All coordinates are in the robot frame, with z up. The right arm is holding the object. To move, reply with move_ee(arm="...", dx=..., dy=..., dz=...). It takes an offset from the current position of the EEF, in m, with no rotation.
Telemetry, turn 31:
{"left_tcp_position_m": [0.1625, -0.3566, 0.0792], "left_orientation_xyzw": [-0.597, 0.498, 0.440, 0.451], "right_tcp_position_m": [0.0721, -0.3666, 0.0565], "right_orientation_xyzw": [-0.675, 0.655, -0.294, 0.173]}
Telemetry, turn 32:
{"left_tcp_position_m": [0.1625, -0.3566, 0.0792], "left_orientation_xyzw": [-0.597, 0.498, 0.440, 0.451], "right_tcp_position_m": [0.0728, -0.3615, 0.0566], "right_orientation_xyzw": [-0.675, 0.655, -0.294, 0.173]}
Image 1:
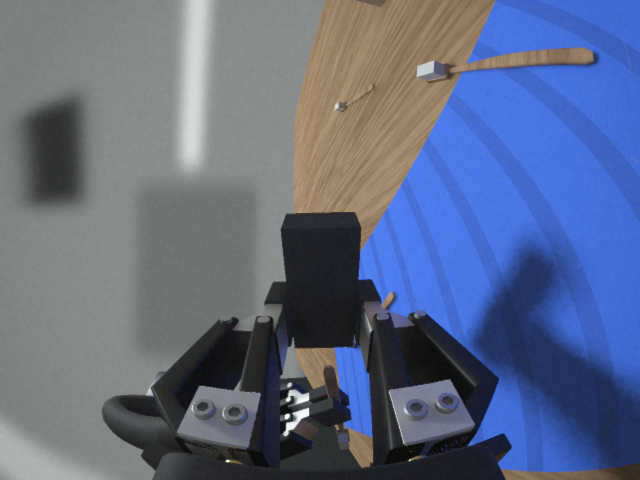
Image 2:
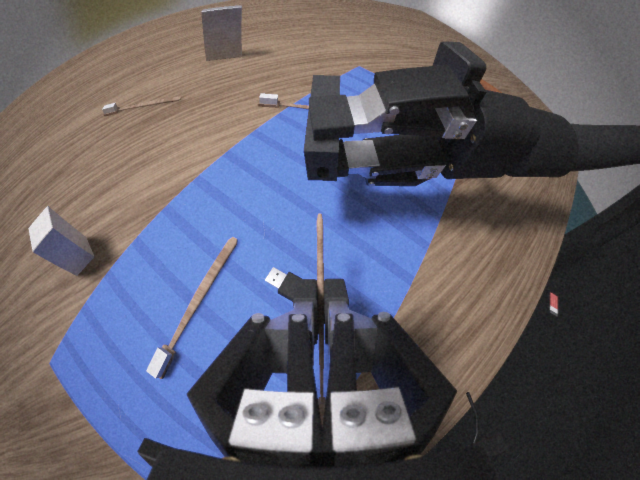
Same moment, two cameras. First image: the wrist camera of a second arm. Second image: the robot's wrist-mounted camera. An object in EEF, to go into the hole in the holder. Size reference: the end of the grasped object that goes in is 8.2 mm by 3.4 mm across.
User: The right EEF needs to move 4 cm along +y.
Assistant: move_ee(arm="right", dx=0.0000, dy=0.0400, dz=0.0000)
